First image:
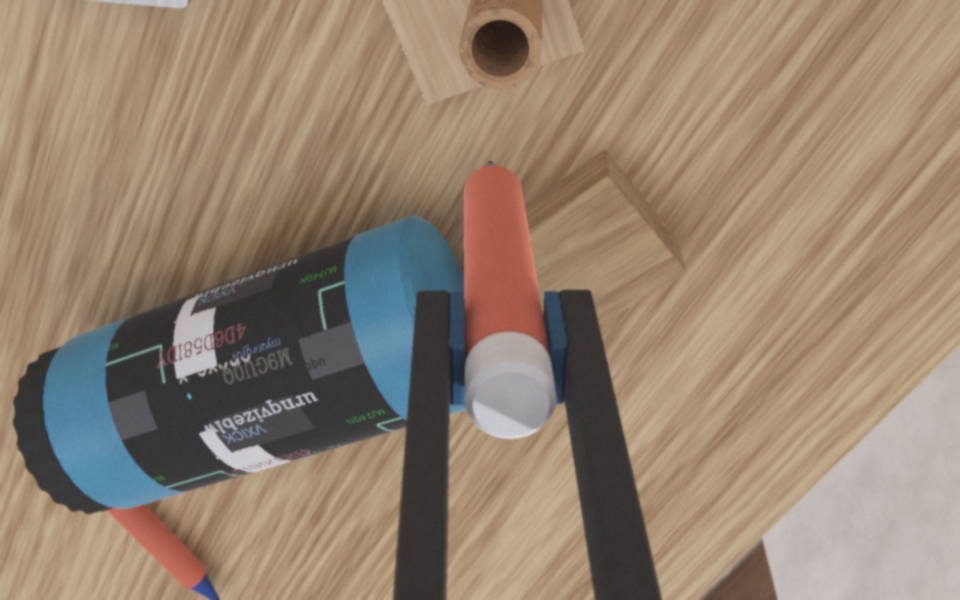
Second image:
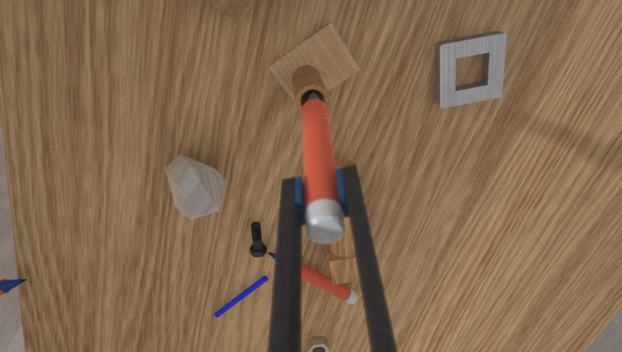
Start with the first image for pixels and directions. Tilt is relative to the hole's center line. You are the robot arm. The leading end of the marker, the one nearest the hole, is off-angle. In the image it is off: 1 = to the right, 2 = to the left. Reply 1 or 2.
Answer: 2
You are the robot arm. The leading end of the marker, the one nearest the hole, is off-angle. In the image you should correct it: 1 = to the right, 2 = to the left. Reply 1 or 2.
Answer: 1
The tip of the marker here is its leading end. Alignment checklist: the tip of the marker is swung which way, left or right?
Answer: left
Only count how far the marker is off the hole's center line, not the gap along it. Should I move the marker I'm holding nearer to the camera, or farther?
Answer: I should move it nearer.
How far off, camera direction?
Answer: 15.6 mm too far from the camera.
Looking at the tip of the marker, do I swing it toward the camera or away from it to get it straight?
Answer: Toward
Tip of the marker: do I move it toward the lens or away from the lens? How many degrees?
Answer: Toward the lens, 7°
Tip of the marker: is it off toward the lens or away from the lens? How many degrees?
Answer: Away from the lens, 7°
